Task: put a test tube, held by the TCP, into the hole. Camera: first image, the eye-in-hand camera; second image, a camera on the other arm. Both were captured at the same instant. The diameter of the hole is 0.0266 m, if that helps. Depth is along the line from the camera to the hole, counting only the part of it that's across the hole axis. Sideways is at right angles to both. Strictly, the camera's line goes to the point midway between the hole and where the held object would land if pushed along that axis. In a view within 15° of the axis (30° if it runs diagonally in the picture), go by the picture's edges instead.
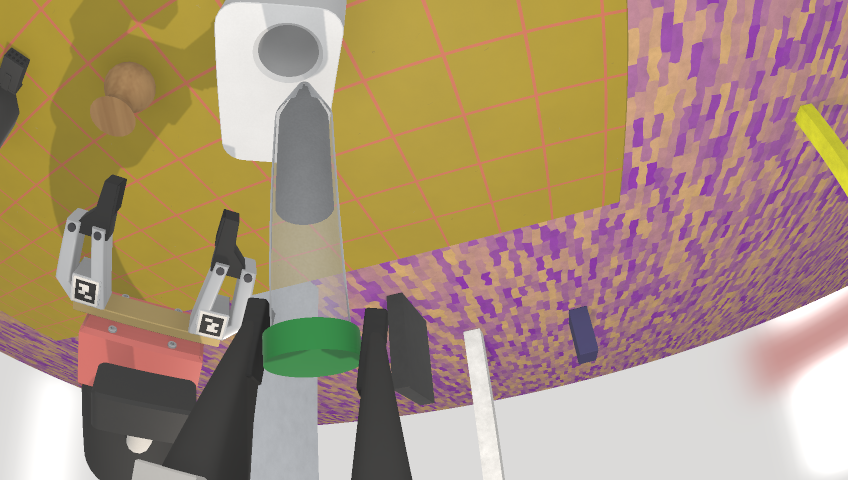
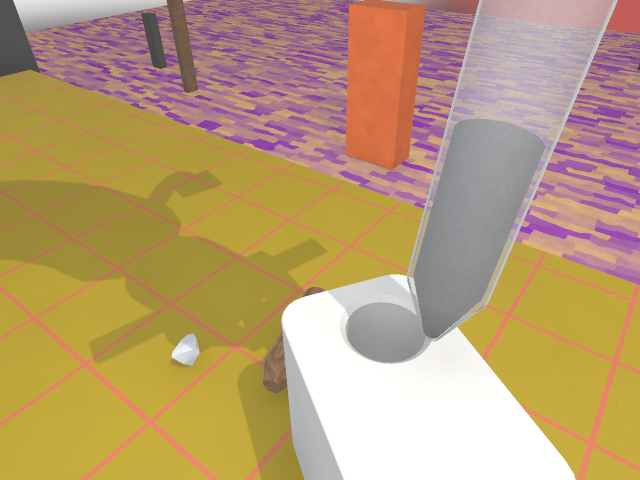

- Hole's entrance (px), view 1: [287, 54]
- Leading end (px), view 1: [304, 86]
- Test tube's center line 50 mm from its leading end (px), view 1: [304, 172]
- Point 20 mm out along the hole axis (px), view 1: [280, 80]
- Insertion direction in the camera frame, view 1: [-0.08, -0.82, 0.57]
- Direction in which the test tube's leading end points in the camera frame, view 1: [-0.16, -0.84, 0.51]
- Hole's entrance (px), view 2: [385, 326]
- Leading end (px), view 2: [430, 334]
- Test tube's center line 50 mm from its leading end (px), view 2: [477, 196]
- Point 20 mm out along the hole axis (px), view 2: [390, 281]
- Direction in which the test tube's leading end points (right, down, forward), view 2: [-0.08, 0.80, 0.60]
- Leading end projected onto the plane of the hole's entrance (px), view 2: [428, 346]
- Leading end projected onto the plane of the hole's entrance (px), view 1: [305, 79]
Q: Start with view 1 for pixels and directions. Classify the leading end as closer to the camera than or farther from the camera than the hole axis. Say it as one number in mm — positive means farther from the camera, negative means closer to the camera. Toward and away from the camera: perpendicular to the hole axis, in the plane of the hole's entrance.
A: 11.4
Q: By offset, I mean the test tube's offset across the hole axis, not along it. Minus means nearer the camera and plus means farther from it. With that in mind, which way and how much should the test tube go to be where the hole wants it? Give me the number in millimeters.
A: -11.4 mm
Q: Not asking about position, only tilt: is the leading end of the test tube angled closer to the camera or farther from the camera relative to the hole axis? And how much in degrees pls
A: Closer, 1°
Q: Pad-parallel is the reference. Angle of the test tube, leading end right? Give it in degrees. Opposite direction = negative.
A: -13
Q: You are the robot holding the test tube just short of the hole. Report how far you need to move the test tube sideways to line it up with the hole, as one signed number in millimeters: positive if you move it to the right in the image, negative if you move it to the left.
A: -10.2 mm
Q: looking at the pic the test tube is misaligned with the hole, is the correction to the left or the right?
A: to the left
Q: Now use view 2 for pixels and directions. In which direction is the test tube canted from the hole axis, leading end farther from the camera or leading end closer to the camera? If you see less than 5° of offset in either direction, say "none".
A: none
